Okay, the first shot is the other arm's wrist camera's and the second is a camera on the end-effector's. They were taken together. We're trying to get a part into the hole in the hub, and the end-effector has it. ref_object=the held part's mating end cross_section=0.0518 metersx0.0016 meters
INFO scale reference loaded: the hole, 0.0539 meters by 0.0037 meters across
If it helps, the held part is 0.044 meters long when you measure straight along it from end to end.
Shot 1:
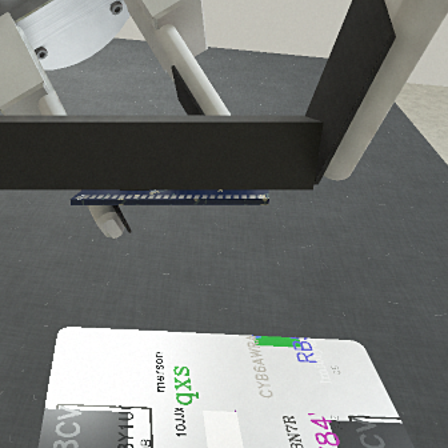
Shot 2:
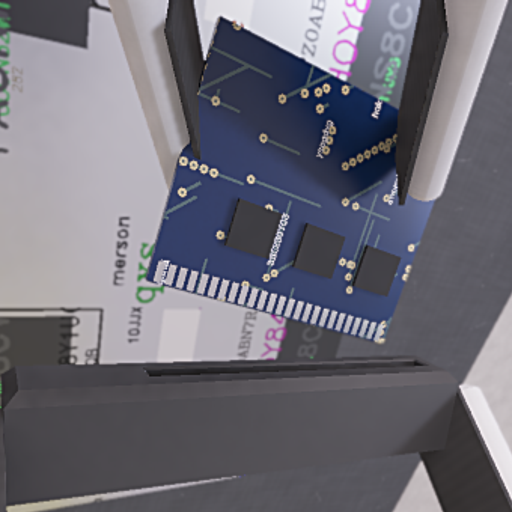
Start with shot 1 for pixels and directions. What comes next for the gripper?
Swing the part's tail end 12 deg left, pivoting on its leading end. Roll it 3 deg counterclockwise, as seen from its tail end. Move the part 1.0 mm left and 14.5 mm up in the image. Then guide it straight in.

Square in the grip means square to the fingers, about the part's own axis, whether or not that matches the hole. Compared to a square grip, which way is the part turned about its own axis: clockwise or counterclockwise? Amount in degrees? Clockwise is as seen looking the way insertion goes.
26 deg counterclockwise

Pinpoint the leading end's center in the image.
(165, 202)

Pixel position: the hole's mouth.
(164, 147)

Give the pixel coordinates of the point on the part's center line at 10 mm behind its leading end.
(171, 193)

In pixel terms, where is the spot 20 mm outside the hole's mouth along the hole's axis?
(160, 136)

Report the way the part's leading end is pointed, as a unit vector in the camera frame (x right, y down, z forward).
[-0.21, 0.43, -0.88]

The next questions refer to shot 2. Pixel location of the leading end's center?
(276, 315)

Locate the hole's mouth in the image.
(301, 366)

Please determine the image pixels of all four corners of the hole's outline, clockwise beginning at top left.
(145, 367), (414, 359), (426, 365), (150, 375)

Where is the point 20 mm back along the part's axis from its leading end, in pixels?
(308, 215)

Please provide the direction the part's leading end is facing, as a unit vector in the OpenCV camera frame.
[-0.32, 0.93, 0.18]

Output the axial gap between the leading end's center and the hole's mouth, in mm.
5.7

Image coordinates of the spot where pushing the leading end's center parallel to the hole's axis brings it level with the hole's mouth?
(272, 343)

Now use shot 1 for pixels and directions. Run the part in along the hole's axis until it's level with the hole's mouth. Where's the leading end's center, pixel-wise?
(166, 208)

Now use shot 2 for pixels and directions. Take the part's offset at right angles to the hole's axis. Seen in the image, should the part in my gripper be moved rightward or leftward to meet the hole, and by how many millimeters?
Rightward, 5.9 mm

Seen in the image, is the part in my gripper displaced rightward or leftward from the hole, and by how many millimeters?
Leftward, 5.9 mm
